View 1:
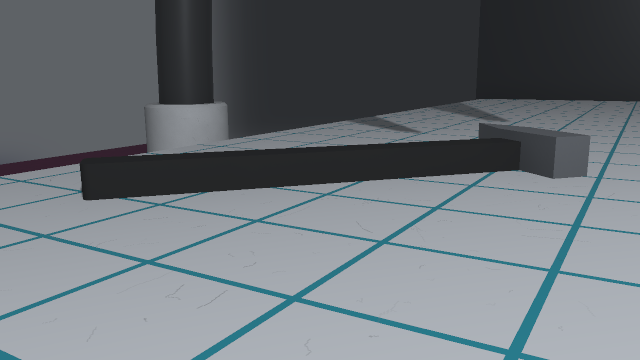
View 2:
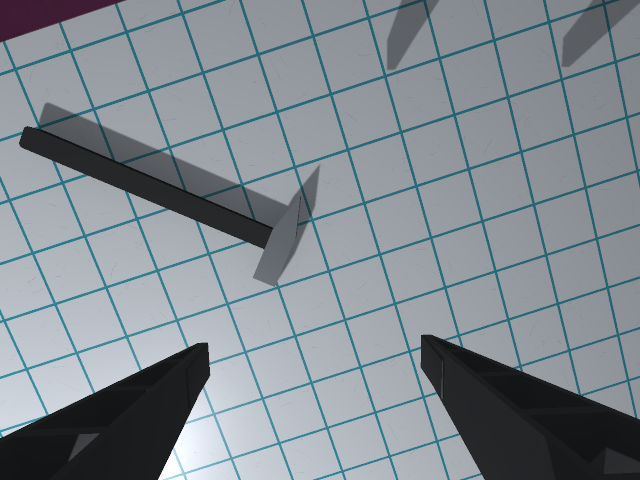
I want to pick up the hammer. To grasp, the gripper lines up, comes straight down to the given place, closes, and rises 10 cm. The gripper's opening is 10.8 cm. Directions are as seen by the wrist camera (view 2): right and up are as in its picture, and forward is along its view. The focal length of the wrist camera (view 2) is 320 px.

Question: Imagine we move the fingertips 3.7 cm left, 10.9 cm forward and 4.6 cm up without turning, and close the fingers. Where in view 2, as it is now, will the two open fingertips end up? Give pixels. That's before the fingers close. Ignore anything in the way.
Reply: [210, 256] and [337, 253]

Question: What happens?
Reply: It's held firmly, and lifts cleanly.

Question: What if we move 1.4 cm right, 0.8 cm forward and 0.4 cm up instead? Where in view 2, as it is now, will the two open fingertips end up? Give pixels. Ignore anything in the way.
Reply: [240, 347] and [442, 339]

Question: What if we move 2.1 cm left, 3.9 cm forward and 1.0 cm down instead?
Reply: [197, 352] and [368, 345]
